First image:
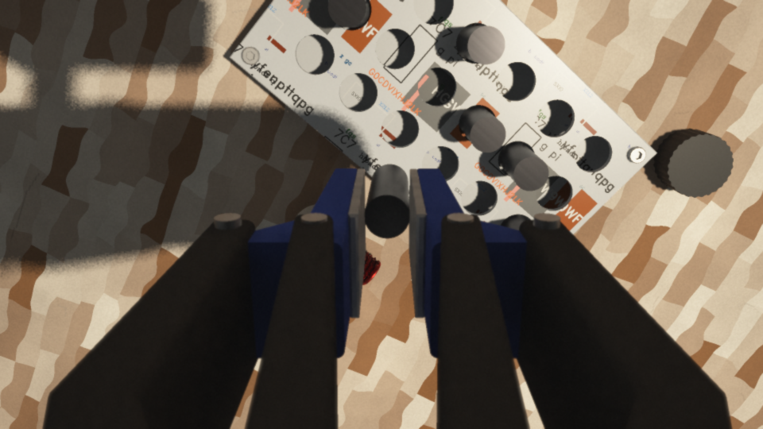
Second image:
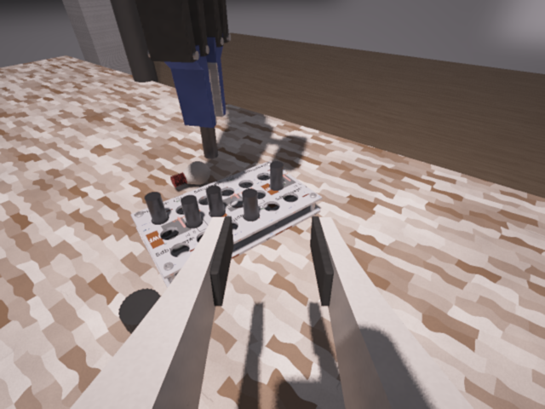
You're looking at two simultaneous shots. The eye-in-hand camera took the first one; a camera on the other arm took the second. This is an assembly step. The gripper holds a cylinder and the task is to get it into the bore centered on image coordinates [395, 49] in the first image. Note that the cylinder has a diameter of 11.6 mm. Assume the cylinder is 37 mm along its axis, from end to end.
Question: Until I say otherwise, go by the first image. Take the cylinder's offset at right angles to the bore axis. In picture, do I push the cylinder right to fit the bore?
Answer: Yes
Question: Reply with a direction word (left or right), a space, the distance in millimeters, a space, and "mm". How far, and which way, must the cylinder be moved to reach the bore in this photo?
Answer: right 2 mm
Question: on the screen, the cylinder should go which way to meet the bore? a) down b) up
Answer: b
